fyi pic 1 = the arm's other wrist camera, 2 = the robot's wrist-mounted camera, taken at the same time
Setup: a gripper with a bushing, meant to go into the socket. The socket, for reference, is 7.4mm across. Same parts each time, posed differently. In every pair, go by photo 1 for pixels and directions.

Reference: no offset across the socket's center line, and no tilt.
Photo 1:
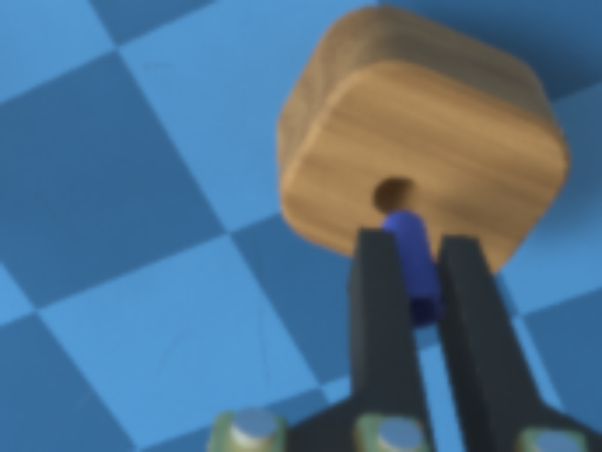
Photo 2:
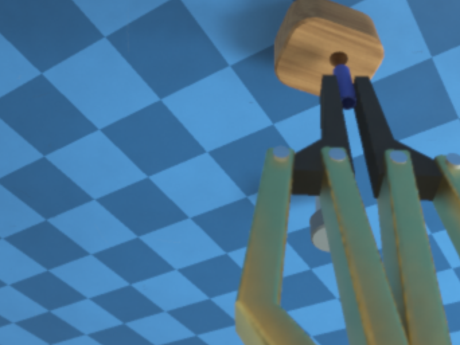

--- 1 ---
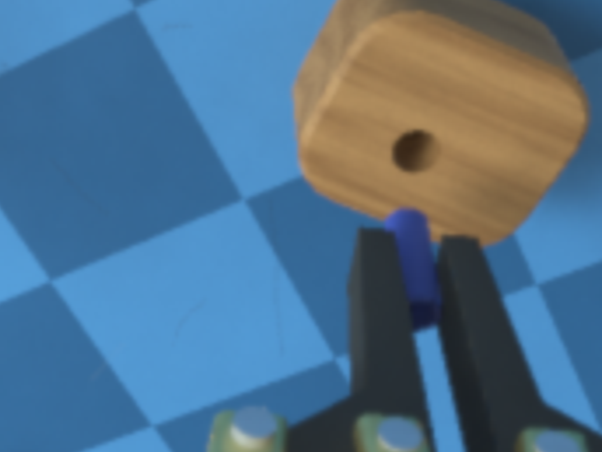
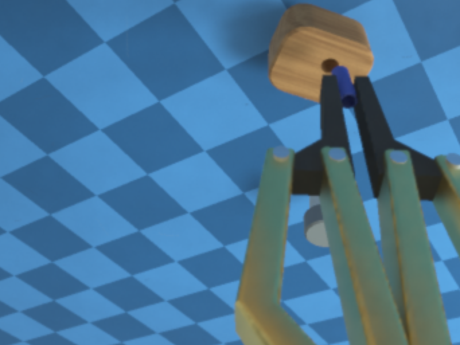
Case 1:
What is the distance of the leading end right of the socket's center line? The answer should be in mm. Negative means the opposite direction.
-4

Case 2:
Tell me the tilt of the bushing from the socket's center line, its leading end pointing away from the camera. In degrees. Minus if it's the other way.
-5

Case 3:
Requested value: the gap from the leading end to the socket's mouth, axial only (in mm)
12 mm
